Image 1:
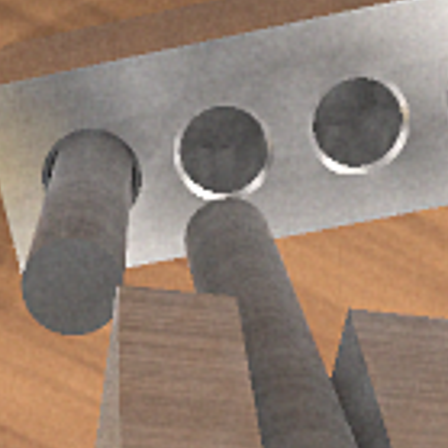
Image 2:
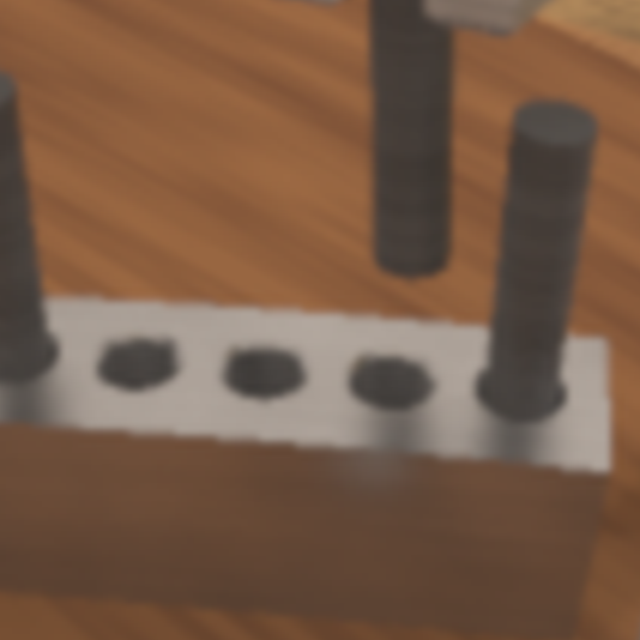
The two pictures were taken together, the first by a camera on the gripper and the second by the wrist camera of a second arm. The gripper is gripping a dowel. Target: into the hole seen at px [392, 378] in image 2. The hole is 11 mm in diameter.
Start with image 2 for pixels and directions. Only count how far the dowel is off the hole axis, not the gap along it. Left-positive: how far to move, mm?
2 mm

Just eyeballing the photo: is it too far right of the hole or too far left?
It's too far right.

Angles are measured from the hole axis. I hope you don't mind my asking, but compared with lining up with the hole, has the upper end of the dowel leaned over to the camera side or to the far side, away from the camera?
Far side

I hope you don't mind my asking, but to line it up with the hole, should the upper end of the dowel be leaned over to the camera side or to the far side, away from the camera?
Camera side

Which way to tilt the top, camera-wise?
Toward the camera.

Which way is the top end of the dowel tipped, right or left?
It's tipped left.

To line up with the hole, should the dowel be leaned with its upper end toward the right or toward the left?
Its upper end should be leaned toward the right.

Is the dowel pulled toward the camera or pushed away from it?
pushed

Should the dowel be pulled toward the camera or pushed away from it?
pulled

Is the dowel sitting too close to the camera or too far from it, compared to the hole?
Too far
